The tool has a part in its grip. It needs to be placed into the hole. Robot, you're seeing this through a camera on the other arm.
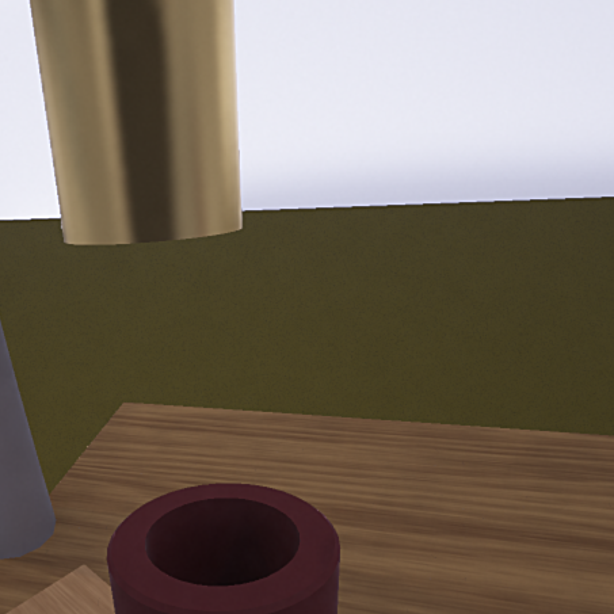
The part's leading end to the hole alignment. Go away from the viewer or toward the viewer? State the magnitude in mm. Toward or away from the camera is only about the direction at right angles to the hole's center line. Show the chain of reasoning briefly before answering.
Tip at [153, 233], hole at [221, 537]
Gap along the axis ≈ 22.2 mm
Pushed straight in, it lands at [180, 534]
Its miss has a component of 5.7 px away from the viewer
Scale that way ≈ 7.3 px/mm
Offset = 5.7 / 7.3 = 0.8 mm
Answer: toward, 0.8 mm

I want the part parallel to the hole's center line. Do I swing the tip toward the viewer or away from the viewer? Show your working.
If it were straight, the part would be seen about 83° from end-on
It's seen about 86° from end-on
Its rear end leans 86 - 83 = 3° away from the viewer, so its tip points toward the viewer
Answer: away

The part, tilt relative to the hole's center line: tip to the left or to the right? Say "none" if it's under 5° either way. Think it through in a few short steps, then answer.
Tip at [153, 233]
10 mm back along its center line: [136, 42]
If it were straight, that would be at [136, 40]
The difference has a component of 0.4 px to the left
At about 18.24 px/mm, that's 0.4 / 18.24 = 0.0 mm
Its rear end leans asin(0.0 / 10) = 0° that way
Answer: none
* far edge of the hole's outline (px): [216, 498]
